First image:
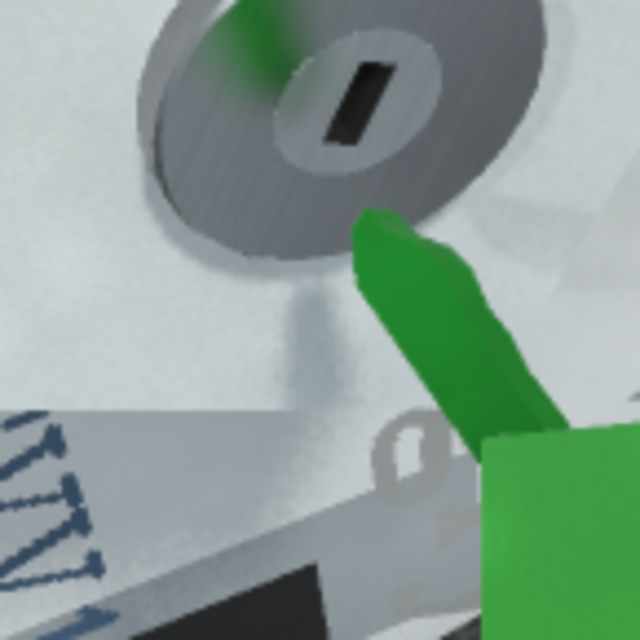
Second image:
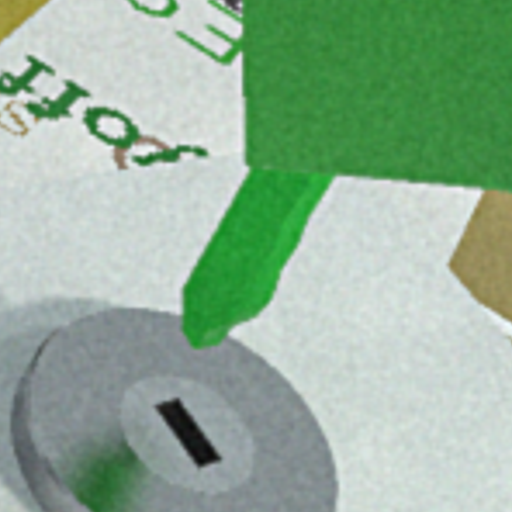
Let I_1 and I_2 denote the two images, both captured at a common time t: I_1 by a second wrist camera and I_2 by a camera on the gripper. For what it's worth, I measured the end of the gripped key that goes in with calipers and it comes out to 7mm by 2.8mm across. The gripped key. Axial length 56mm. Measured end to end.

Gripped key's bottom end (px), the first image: (373, 220)
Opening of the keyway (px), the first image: (358, 103)
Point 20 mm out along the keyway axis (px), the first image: (480, 296)
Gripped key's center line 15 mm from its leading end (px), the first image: (477, 366)
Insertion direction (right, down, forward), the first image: [-0.46, -0.75, 0.48]
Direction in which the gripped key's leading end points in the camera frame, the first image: [-0.51, -0.73, 0.45]
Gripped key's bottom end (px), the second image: (200, 338)
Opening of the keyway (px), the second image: (187, 432)
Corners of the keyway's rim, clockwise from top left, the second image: (152, 405), (178, 398), (223, 460), (197, 469)
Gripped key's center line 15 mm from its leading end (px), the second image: (269, 222)
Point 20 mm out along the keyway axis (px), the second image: (287, 277)
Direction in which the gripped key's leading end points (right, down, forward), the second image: [-0.42, 0.74, 0.53]
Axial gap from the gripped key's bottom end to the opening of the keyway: 7.6 mm
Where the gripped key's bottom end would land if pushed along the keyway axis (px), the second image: (165, 395)
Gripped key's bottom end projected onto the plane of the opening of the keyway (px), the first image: (330, 150)

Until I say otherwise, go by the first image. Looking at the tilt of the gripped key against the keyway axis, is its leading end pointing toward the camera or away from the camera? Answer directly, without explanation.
Toward

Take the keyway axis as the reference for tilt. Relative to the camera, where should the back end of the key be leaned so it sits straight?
Toward the camera

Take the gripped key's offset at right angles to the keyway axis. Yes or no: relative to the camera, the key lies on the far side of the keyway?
Yes

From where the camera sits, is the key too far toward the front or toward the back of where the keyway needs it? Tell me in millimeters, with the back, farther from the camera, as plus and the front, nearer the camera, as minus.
+2.5 mm

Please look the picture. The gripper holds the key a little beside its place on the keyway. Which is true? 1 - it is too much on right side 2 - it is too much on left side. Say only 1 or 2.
2

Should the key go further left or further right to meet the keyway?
right

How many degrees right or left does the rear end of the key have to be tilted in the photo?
3.1° left.

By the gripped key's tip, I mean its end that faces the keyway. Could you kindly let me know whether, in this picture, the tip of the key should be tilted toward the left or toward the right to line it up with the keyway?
The tip should be tilted toward the right.

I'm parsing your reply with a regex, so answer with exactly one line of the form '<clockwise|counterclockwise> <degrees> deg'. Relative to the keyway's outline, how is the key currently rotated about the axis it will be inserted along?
clockwise 5.1 deg

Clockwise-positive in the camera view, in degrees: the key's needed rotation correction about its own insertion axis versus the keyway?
-5.1°
